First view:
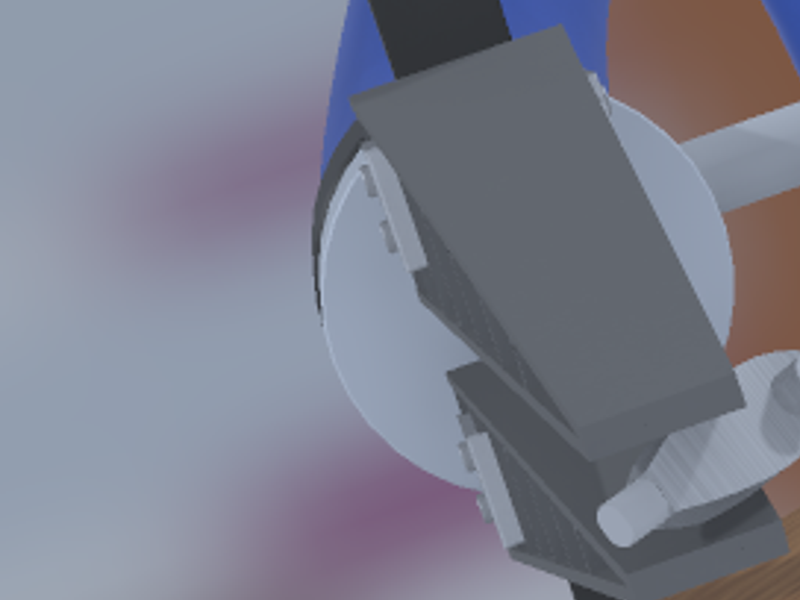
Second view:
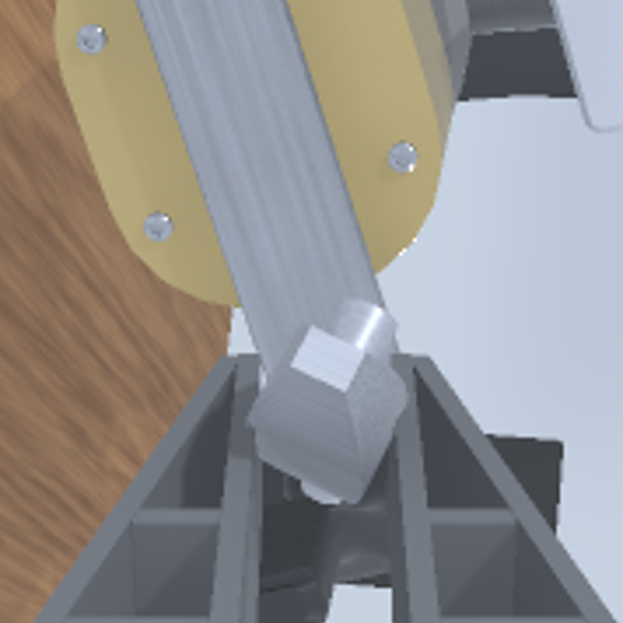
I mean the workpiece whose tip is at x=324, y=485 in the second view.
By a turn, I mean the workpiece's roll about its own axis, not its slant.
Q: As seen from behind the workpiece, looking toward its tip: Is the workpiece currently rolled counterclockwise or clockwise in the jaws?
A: clockwise

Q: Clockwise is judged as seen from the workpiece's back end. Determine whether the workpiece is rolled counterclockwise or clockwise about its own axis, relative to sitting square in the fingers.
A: clockwise

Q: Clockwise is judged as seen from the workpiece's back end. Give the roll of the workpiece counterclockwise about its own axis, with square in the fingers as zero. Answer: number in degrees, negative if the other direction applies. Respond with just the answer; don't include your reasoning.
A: -27

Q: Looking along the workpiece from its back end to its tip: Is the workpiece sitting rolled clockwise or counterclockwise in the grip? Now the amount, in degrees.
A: 27 degrees clockwise
